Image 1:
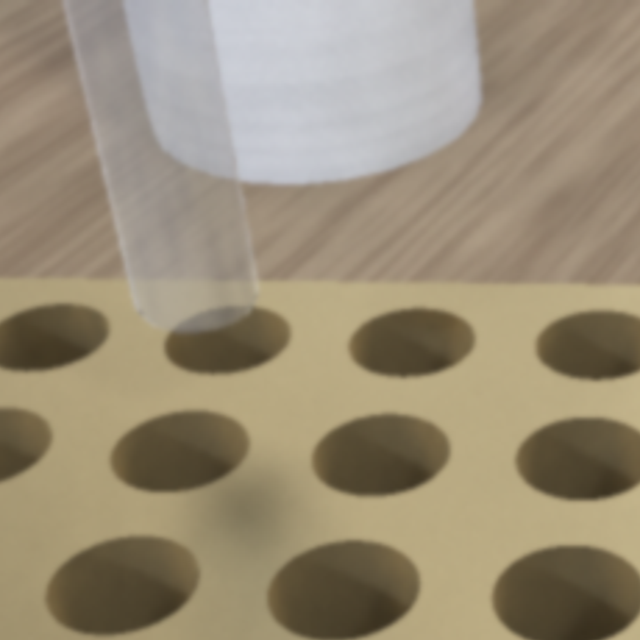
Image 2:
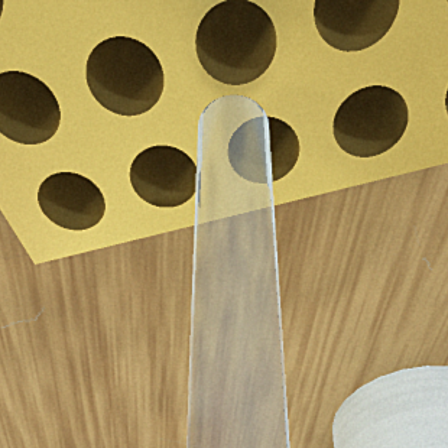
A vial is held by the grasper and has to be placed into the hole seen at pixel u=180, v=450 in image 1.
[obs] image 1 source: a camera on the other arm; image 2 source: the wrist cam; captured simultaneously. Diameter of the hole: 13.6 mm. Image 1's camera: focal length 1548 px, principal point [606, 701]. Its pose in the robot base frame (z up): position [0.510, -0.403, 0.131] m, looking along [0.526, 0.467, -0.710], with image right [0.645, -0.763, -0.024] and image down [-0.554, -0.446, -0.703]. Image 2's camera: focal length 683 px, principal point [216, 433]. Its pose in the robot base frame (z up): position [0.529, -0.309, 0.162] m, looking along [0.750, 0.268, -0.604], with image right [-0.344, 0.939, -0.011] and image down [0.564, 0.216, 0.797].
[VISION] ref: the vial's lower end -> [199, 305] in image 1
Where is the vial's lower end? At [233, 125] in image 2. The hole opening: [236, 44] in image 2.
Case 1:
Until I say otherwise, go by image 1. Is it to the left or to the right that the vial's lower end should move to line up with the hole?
left

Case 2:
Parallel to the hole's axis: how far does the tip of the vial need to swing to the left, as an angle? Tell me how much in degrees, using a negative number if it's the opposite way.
-2

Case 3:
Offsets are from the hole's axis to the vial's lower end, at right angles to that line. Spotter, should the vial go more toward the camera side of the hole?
Yes

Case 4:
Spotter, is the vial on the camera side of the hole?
No

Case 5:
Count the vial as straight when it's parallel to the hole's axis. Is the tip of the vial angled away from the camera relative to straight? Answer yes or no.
no

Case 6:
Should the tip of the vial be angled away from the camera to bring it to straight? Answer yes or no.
yes

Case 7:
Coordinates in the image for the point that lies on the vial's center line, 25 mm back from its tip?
[143, 36]

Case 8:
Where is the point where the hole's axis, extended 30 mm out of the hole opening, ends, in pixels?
[102, 158]

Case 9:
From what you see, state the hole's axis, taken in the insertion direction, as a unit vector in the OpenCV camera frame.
[0.02, 0.70, 0.71]

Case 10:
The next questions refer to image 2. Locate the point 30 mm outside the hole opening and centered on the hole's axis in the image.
[237, 141]

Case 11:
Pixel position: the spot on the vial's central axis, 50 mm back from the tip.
[236, 358]

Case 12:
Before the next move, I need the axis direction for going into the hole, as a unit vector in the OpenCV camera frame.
[0.01, -0.80, 0.60]

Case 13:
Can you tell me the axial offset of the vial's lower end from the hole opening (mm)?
11.7 mm

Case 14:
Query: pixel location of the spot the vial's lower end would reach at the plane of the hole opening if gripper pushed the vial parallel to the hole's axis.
[233, 90]

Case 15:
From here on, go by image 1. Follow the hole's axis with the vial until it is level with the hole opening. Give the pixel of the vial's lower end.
[223, 407]

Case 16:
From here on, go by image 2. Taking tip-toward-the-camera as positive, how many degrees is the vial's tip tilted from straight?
3 degrees

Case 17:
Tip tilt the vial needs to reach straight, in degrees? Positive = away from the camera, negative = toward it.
+3°
